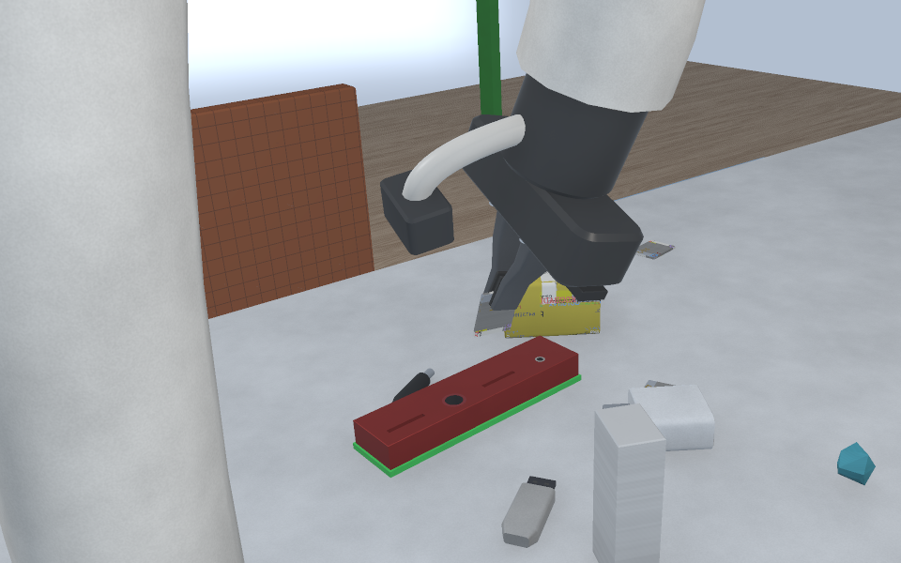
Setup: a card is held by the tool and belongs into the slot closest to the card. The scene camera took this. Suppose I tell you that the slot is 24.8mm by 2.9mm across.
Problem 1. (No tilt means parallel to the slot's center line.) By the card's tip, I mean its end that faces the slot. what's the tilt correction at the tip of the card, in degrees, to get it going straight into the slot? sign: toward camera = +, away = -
+14.6°

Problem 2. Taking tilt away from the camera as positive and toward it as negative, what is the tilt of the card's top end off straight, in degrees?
-14.6°

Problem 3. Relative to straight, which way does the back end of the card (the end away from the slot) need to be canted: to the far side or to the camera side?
Far side

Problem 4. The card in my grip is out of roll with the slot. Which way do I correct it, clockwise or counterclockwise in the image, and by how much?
Counterclockwise, by 12.4°.

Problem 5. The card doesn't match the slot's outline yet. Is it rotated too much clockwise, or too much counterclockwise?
It's rotated too much clockwise.

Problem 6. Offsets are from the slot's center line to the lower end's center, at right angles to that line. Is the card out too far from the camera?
Yes

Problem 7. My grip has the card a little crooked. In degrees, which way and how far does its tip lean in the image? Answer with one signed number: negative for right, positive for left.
11.6°

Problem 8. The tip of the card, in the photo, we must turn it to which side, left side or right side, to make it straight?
right

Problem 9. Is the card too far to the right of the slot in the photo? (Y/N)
N
